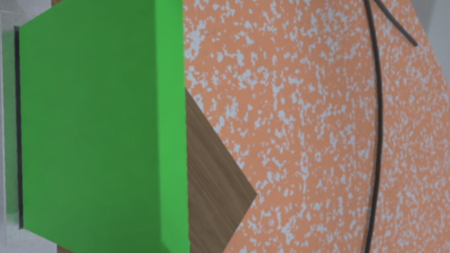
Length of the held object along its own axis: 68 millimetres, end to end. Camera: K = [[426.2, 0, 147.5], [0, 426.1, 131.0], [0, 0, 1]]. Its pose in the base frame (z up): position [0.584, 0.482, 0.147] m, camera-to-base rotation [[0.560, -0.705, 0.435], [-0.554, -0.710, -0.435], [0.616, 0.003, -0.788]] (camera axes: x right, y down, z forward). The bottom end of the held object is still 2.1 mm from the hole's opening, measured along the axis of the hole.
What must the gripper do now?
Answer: It's lined up and straight, so guide it straight in.

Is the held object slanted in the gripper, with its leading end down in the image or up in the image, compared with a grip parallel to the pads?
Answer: Down

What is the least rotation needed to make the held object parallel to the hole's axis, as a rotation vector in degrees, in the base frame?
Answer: [2, 1, 0]

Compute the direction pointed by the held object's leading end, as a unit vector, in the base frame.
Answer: [0.01, -0.04, -1.00]

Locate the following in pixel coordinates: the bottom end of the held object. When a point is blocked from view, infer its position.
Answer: [31, 127]

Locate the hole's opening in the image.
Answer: [28, 127]

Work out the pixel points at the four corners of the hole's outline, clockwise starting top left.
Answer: [15, 27], [37, 30], [41, 224], [20, 227]

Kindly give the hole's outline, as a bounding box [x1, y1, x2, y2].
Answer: [15, 27, 41, 227]

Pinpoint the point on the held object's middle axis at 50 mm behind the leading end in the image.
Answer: [119, 122]

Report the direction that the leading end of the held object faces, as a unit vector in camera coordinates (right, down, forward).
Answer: [-0.59, 0.02, 0.81]

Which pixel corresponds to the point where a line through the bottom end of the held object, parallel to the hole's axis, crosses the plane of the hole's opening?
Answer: [28, 127]

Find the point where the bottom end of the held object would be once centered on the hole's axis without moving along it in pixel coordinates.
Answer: [31, 127]
